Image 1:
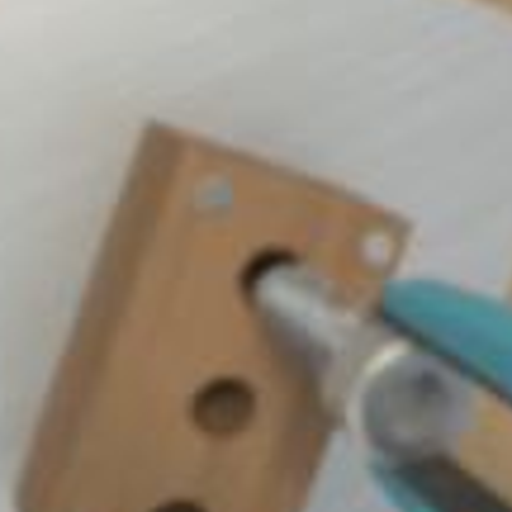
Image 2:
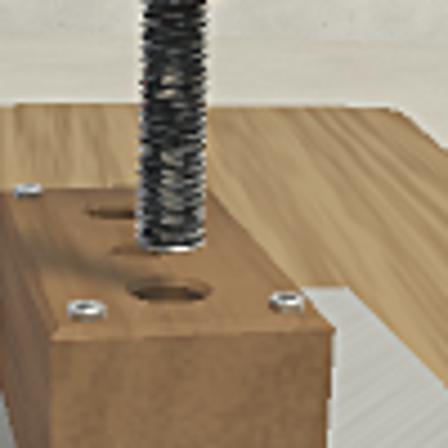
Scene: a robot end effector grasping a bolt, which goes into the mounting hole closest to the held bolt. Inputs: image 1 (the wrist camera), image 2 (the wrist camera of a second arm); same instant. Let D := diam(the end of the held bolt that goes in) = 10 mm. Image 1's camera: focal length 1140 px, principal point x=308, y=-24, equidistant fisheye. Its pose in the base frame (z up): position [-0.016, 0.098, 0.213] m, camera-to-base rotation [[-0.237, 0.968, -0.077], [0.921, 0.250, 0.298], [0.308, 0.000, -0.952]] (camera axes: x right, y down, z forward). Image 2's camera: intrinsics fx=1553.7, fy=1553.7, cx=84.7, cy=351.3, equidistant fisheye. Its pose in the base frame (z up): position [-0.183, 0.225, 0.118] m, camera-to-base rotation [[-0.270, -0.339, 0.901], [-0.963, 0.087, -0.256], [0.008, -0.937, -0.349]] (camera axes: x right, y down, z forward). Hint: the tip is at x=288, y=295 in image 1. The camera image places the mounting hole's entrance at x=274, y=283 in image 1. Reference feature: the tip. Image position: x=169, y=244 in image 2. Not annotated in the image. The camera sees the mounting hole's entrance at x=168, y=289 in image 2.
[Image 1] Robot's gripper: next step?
It's lined up and straight, so guide it straight in.
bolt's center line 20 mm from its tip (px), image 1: x=332, y=334
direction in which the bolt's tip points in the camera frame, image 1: [-0.31, 0.00, 0.95]
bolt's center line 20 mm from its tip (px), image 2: x=172, y=107
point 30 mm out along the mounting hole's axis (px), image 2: x=174, y=83
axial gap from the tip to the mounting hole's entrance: 6.7 mm
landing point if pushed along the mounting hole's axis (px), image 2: x=168, y=289
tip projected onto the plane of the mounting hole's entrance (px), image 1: x=275, y=283
